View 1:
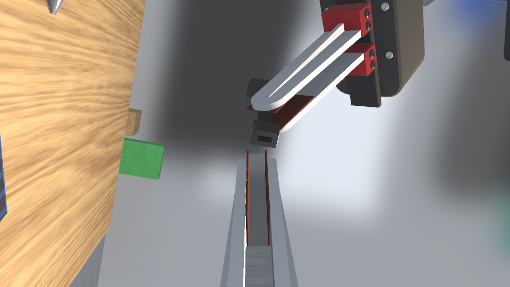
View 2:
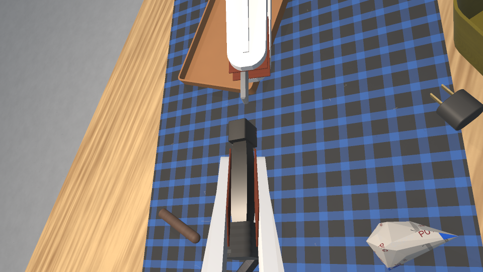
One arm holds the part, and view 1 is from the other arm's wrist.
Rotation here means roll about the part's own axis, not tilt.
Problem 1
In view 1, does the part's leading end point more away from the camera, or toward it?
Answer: Toward
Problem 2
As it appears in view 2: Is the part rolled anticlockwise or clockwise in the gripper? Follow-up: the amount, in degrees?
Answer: Anticlockwise, 26 degrees
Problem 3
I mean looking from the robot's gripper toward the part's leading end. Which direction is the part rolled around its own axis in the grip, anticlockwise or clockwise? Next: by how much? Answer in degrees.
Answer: Anticlockwise, 26 degrees
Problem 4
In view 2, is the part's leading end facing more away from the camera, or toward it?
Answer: Away
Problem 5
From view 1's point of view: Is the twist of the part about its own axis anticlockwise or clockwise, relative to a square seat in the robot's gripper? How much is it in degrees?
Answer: Clockwise, 26 degrees
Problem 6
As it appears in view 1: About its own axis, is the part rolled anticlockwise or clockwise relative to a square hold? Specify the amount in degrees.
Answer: Clockwise, 26 degrees
